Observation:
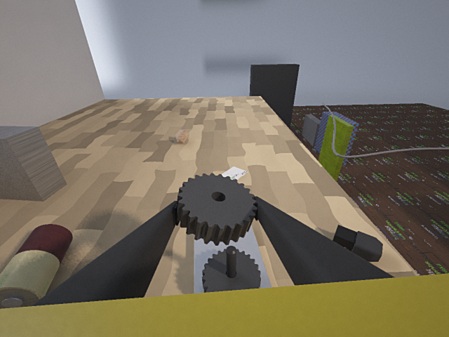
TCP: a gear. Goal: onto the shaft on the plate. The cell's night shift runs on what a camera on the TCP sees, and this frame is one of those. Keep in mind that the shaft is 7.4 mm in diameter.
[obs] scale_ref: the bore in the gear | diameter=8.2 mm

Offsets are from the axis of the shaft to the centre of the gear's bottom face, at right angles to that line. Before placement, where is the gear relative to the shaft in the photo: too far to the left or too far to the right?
It's too far to the left.
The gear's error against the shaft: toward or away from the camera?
Toward
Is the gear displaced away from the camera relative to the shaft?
No
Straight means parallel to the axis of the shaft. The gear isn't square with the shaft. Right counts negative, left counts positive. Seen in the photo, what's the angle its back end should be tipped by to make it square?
13°
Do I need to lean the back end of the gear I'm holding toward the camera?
No.
